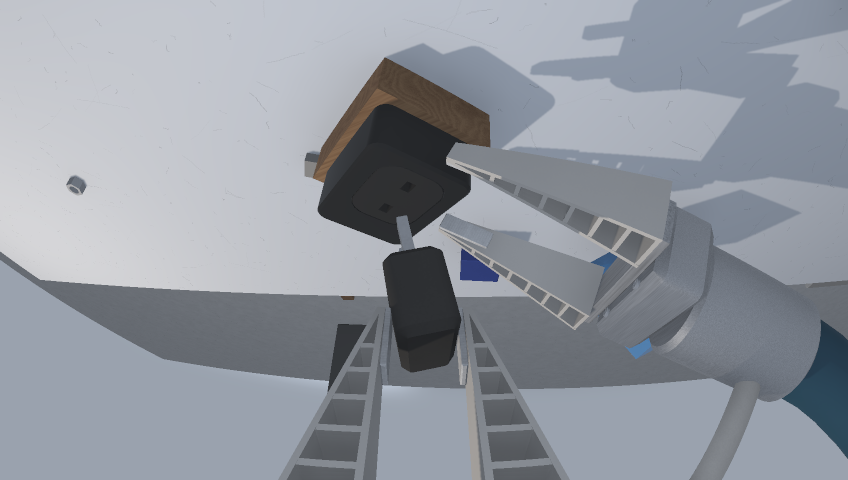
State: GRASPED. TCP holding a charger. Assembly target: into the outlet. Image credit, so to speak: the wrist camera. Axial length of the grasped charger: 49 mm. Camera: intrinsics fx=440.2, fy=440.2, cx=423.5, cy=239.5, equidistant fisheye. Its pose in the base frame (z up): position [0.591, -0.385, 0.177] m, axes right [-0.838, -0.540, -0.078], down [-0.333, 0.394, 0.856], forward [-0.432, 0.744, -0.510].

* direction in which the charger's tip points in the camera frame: [-0.21, -0.82, 0.52]
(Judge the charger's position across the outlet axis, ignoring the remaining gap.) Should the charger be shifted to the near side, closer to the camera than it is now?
No
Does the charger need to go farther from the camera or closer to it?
Farther from the camera, by 25.4 mm.
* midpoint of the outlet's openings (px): (396, 198)
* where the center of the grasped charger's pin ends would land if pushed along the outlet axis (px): (411, 166)
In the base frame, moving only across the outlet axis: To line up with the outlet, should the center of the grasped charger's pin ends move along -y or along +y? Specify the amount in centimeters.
+y, 2.50 cm
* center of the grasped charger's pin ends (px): (402, 236)
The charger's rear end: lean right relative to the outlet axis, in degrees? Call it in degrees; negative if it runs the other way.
16.4
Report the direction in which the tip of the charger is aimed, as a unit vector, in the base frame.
[0.23, 0.18, -0.96]
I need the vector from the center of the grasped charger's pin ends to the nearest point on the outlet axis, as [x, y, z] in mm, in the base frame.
[-6.7, 25.0, 0.0]
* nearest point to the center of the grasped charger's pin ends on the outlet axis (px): (387, 263)
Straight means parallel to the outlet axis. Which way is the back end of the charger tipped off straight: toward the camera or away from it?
The back end is tipped toward the camera.
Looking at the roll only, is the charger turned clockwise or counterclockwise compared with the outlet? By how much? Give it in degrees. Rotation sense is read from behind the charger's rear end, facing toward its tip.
counterclockwise, 32.4°
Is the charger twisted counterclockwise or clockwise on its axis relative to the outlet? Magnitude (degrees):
counterclockwise, 32.4°
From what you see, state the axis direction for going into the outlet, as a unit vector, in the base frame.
[0.00, 0.00, -1.00]
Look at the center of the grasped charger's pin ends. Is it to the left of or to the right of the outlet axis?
right
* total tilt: 16.8°
